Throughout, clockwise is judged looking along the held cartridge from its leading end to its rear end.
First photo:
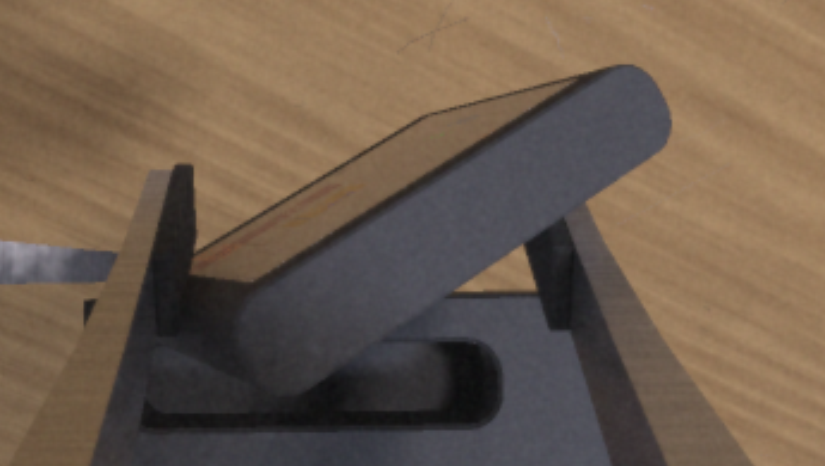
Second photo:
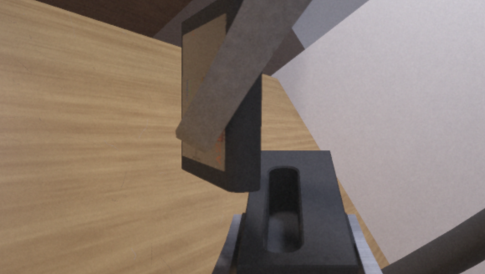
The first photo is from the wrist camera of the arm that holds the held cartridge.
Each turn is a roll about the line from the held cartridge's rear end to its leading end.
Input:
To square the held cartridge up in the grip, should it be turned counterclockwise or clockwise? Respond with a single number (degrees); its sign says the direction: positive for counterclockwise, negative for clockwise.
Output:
29.1
